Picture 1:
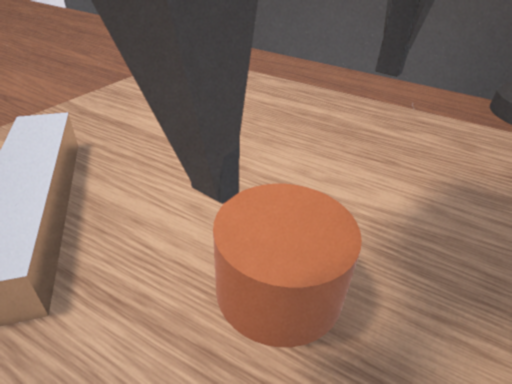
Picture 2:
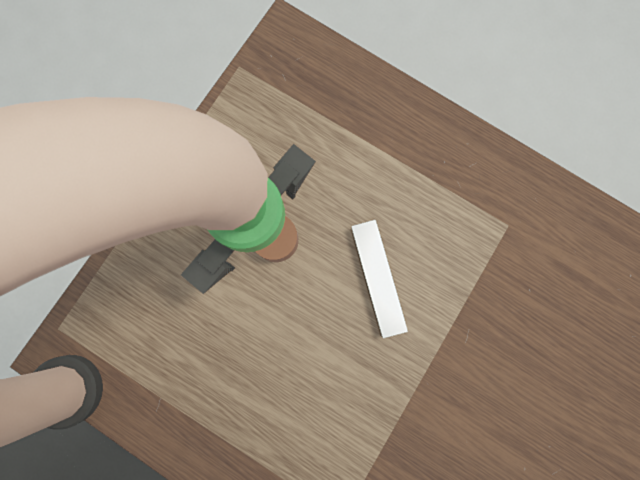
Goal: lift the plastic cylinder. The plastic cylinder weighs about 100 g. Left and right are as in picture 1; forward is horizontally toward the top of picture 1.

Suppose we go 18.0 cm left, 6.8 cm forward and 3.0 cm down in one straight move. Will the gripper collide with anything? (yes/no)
no
